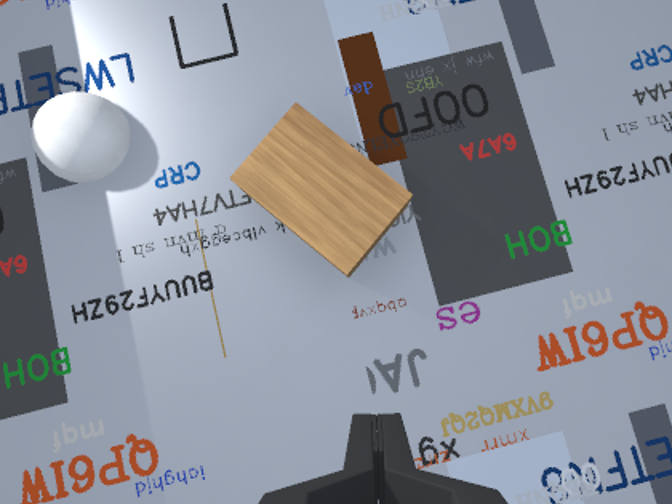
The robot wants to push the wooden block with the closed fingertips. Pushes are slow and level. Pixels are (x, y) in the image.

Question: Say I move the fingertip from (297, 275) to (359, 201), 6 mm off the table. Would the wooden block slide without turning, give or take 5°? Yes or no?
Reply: No
